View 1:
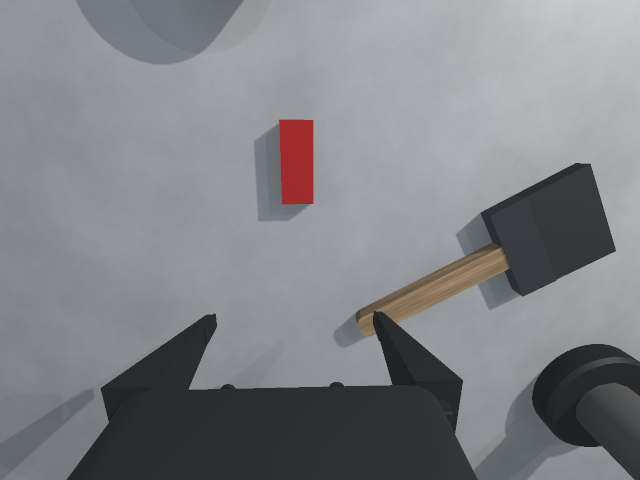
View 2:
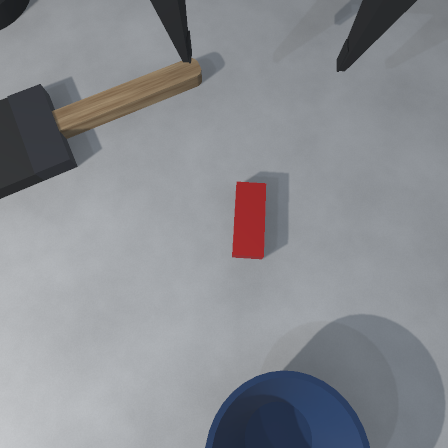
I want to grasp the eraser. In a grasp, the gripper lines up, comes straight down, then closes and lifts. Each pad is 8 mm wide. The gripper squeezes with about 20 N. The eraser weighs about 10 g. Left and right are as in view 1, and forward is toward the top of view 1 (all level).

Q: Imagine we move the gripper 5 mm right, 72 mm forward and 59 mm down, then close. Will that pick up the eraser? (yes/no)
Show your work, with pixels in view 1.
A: Open fingertips: (241, 175) and (369, 174)
Their height above the table: 7 mm
Way in: clear.
The fingers overlap it by 5 mm from their tips.
Width at the pads: 21 mm
Once gripped, the pads press on it head-on.
Weight: about 10 g
Center of mass: (297, 163), 8 mm horizontally from the middle of where it's gripped
The pads can hold that.
Answer: yes

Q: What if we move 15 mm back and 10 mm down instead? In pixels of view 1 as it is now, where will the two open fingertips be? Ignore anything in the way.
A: (224, 334) and (369, 332)

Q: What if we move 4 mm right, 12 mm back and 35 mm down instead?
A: (240, 308) and (368, 306)

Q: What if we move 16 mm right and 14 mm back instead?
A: (247, 341) and (399, 339)
